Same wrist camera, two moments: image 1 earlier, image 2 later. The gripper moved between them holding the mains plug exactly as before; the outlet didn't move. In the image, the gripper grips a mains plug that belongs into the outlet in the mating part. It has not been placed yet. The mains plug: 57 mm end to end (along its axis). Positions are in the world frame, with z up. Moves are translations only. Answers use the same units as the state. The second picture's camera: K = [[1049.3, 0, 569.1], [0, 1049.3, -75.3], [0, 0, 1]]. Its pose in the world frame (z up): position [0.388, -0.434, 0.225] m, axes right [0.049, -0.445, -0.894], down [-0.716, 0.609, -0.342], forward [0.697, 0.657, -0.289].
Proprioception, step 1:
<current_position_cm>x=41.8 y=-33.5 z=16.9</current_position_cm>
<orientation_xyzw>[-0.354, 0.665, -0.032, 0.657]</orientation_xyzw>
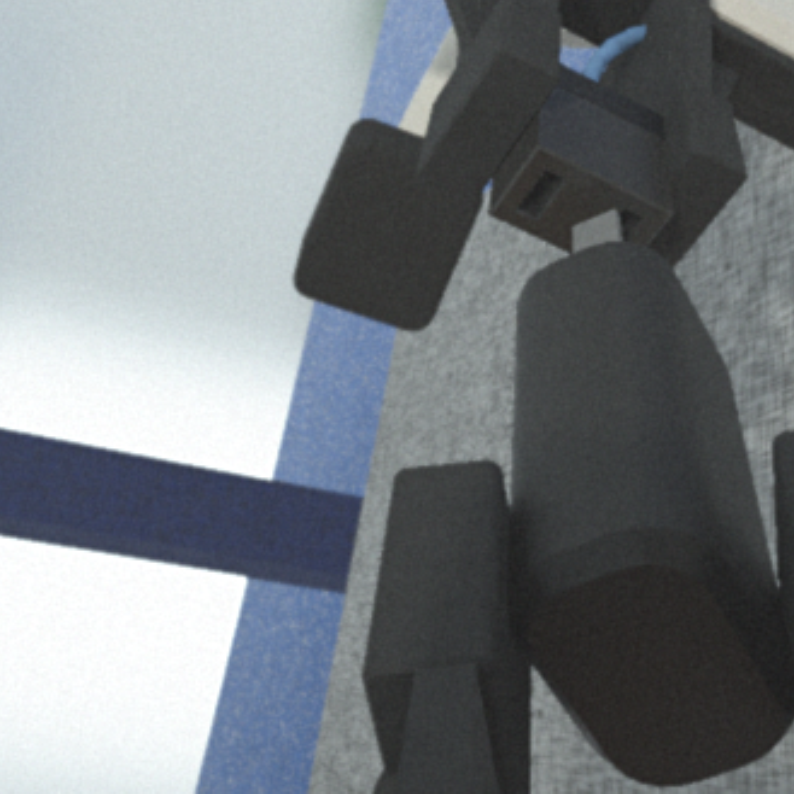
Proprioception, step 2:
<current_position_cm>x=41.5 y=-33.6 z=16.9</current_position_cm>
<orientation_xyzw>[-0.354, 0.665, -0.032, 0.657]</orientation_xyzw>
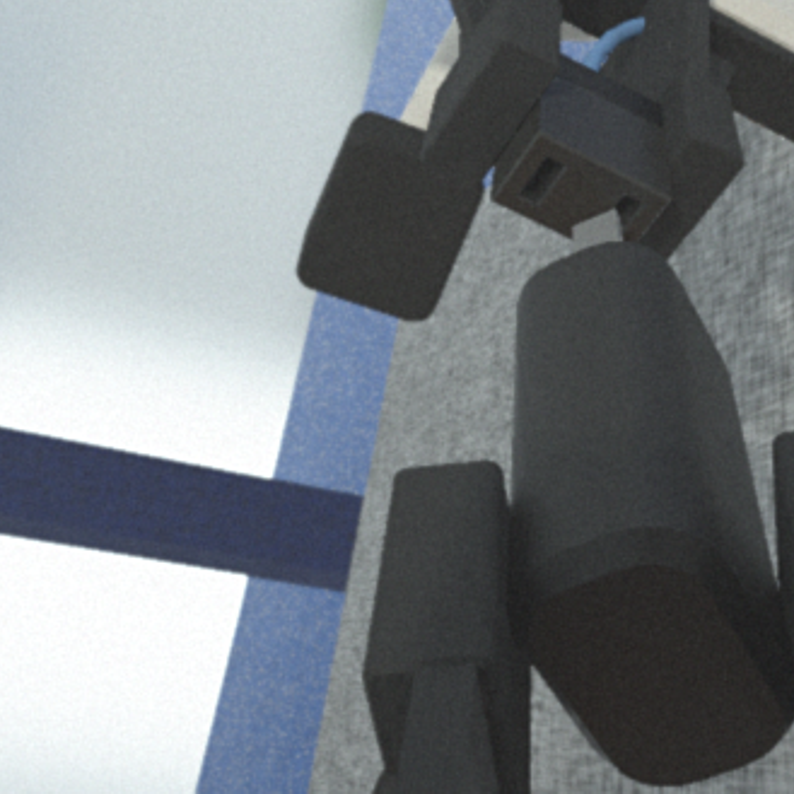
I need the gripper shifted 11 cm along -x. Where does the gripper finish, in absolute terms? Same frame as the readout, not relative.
x=30.5 y=-33.6 z=16.9
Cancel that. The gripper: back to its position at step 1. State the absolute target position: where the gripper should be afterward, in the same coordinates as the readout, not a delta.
x=41.8 y=-33.5 z=16.9
